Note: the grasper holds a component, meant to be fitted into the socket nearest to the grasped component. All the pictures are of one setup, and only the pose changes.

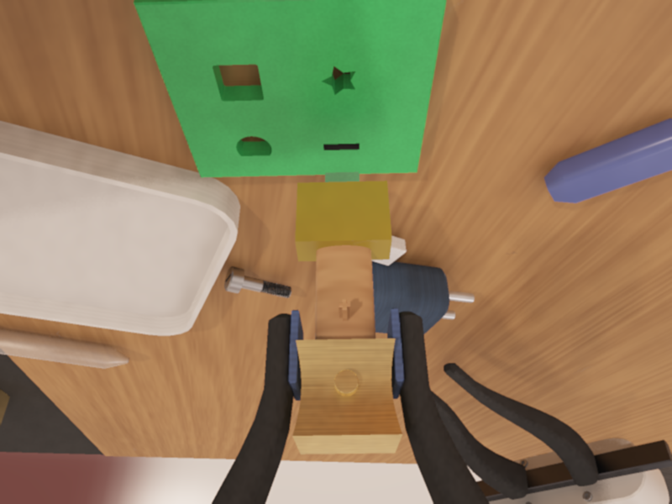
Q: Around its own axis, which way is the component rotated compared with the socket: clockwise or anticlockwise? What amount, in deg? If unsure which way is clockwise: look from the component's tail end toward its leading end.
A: 0 degrees
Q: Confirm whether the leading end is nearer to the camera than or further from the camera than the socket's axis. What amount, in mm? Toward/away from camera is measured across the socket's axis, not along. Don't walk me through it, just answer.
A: 0 mm
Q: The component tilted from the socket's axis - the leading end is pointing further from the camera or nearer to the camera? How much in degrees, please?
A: 0 degrees
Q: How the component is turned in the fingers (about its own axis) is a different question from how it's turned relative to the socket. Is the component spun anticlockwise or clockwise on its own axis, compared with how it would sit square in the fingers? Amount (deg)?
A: 0 degrees
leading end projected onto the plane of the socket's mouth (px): (341, 146)
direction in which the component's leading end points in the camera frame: [-0.01, -0.85, 0.53]
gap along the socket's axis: 11 mm

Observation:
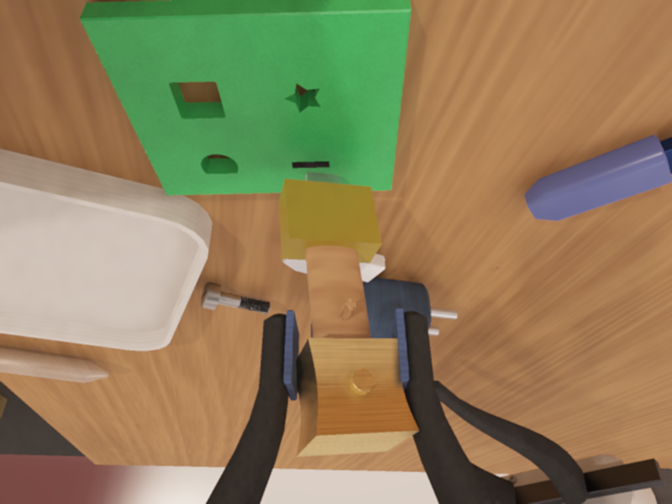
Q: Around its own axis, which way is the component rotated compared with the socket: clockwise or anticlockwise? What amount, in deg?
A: clockwise, 17 degrees
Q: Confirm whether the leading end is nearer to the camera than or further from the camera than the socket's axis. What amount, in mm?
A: further, 2 mm
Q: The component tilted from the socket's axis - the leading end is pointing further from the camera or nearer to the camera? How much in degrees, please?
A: 0 degrees
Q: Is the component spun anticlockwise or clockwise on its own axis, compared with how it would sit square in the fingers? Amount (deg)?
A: clockwise, 17 degrees
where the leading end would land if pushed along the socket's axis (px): (322, 169)
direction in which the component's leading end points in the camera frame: [-0.11, -0.84, 0.53]
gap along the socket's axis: 2 mm
